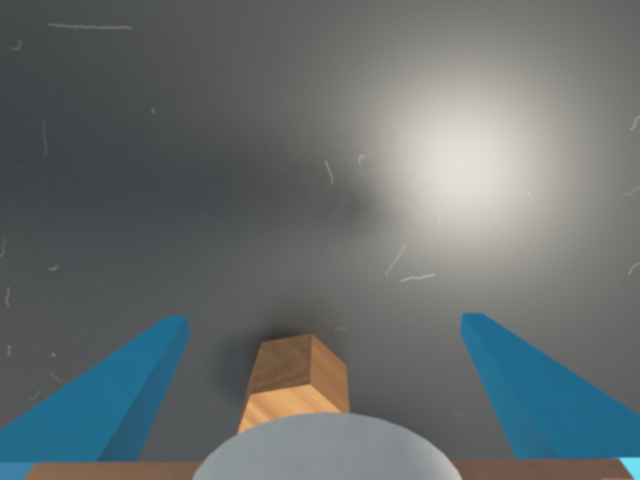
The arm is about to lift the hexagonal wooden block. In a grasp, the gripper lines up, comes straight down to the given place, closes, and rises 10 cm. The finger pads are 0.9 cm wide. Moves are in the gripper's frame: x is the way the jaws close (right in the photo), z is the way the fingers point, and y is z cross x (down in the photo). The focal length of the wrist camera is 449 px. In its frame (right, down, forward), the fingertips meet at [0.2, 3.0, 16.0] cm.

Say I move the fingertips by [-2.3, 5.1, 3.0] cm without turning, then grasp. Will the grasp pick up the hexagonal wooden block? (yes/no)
no

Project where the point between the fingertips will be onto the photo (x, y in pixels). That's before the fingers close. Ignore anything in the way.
[275, 384]
